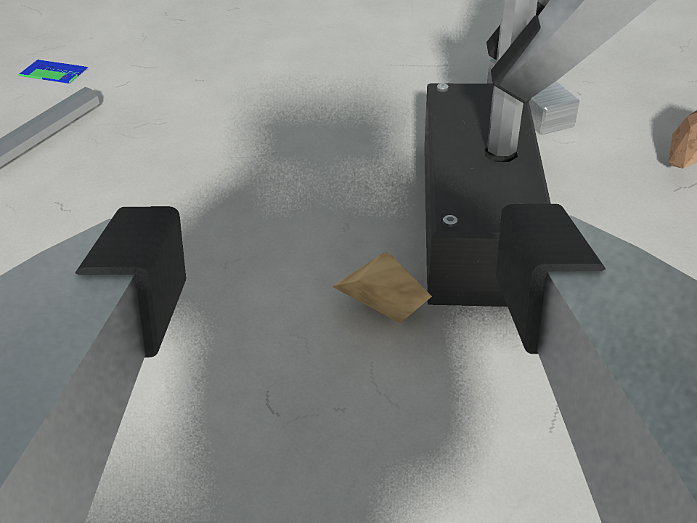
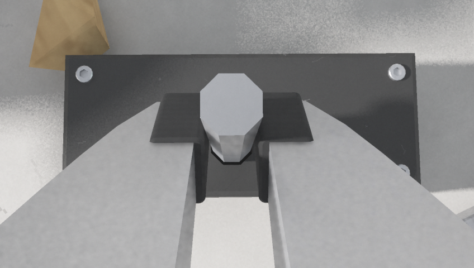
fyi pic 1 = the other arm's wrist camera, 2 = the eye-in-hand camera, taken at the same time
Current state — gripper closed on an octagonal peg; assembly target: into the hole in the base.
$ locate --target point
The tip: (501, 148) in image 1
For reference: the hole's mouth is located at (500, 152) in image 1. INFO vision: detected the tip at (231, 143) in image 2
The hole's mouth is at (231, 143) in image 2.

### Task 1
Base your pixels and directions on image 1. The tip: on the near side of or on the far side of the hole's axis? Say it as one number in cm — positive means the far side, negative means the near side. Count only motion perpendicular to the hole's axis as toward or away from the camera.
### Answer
0.00
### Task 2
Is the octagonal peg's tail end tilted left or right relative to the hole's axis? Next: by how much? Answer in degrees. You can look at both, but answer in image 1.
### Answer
0.1 deg right
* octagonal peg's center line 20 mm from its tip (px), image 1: (508, 93)
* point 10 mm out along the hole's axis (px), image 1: (504, 126)
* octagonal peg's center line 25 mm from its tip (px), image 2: (231, 131)
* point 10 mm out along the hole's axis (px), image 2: (231, 139)
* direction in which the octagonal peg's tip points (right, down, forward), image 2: [-0.01, 0.11, 0.99]
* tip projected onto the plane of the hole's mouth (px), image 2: (231, 144)
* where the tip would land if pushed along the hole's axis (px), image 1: (501, 153)
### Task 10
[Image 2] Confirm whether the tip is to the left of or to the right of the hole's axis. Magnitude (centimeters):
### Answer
0.01 cm left
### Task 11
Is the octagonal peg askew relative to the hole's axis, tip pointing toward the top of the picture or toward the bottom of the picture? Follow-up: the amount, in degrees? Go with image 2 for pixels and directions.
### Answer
0.1 deg up
